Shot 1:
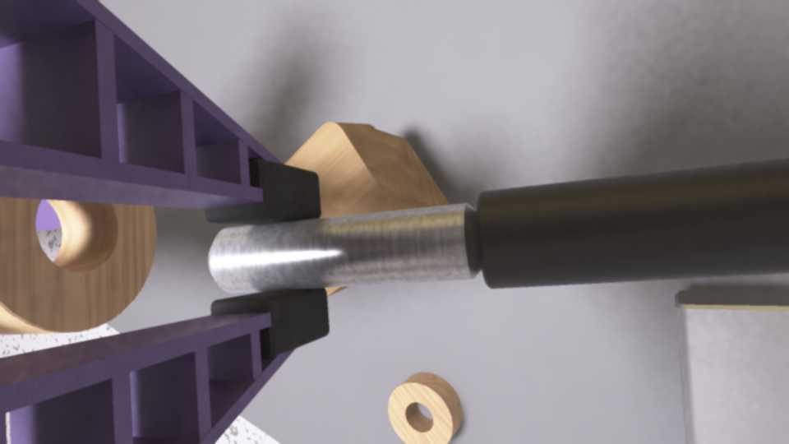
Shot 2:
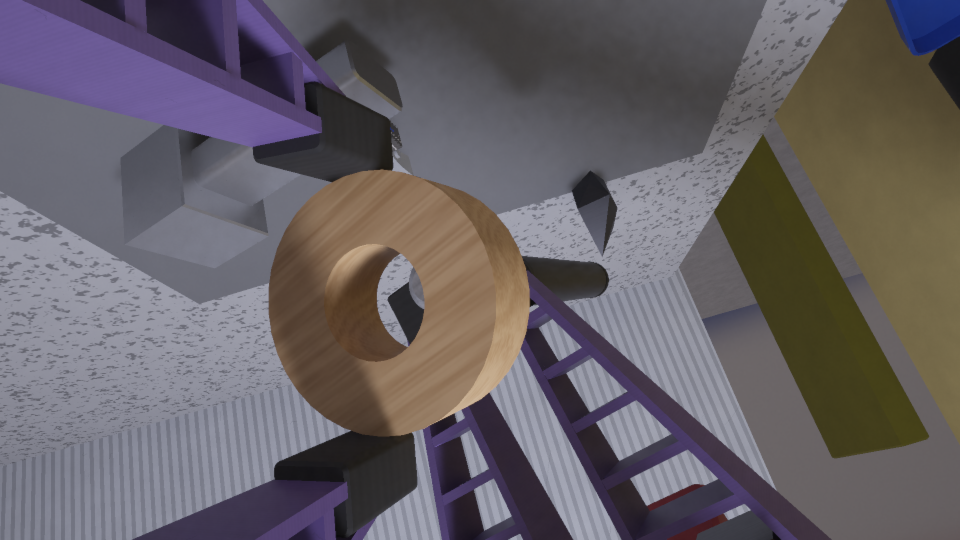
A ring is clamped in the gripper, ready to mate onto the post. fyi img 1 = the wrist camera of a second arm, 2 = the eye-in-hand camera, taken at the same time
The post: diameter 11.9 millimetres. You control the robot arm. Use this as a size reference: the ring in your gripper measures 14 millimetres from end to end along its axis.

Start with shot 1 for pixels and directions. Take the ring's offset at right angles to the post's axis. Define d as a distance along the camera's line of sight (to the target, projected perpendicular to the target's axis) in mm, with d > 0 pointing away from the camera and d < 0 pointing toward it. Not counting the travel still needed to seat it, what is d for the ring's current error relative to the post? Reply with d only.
-7.4

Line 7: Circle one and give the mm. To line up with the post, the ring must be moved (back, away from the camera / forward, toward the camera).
Back, away from the camera, 7.4 mm

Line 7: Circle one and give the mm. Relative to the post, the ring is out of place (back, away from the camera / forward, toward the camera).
Forward, toward the camera, 7.4 mm

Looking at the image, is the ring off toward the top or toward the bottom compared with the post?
It's off toward the top of the image.

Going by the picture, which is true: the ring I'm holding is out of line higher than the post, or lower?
higher

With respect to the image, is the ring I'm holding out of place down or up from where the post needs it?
up
